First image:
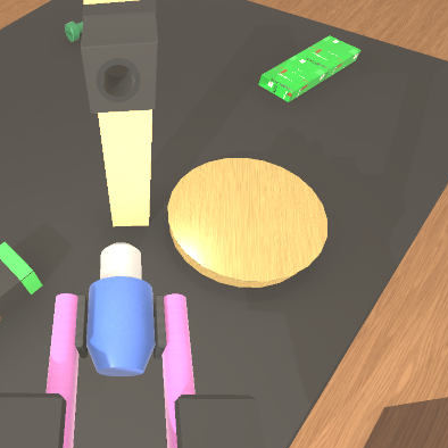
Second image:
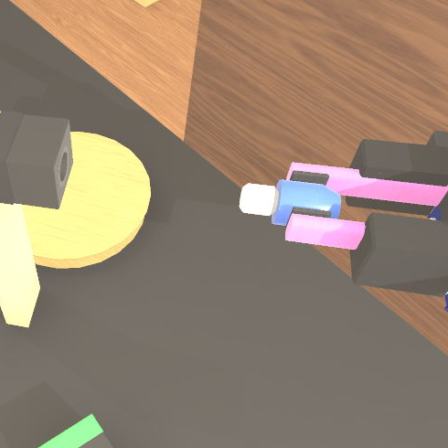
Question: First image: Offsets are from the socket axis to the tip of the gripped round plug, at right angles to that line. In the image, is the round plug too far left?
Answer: No
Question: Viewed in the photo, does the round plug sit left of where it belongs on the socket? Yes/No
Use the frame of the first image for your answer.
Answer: No
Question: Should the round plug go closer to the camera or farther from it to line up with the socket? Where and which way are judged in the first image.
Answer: Closer
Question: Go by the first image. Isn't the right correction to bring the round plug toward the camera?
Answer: Yes
